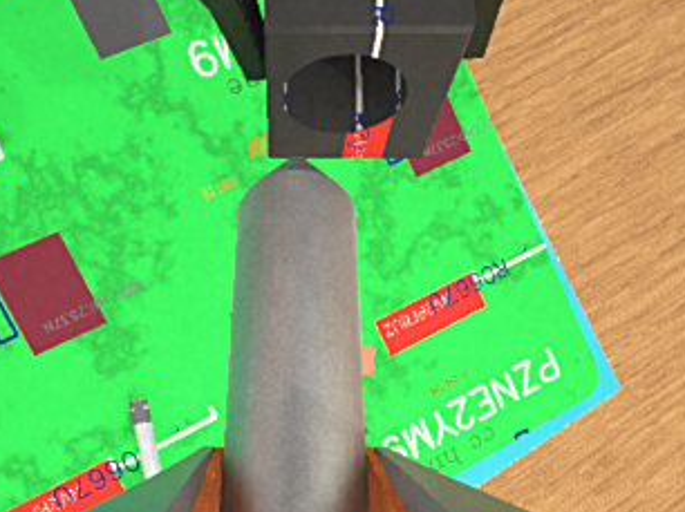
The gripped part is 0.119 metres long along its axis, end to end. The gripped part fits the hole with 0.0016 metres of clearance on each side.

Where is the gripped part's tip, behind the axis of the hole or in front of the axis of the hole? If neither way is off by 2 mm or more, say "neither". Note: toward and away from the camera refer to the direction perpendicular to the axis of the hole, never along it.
In front
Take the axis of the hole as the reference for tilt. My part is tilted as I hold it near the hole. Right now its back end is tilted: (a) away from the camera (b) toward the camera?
b
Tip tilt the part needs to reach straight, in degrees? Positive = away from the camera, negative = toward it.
-21.2°
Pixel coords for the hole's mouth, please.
[344, 97]
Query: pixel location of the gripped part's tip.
[296, 168]
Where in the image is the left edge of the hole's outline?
[282, 99]
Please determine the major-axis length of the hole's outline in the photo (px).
126 px
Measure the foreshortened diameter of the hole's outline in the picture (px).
78 px
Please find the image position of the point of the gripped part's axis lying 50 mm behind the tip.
[295, 355]
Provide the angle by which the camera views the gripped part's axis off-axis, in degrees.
40.3°
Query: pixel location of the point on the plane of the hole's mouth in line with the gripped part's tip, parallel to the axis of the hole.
[296, 90]
